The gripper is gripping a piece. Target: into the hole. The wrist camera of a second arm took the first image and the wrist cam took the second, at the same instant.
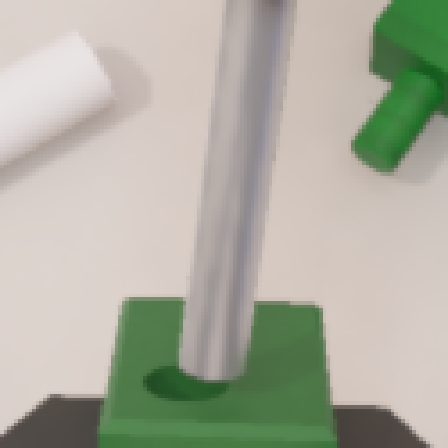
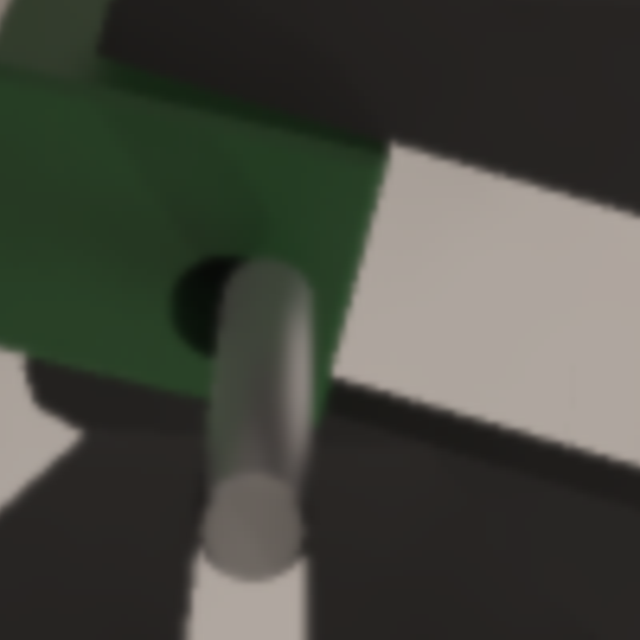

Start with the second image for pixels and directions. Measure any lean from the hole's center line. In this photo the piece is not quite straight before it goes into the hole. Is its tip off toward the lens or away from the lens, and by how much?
Away from the lens, 5°
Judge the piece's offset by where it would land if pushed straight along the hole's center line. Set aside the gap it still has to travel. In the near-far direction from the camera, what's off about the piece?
It's too near the camera.
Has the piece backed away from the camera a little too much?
No
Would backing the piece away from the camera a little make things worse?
No
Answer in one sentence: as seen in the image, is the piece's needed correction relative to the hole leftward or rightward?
Its needed correction is leftward.
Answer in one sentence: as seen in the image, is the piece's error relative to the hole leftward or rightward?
Its error is rightward.
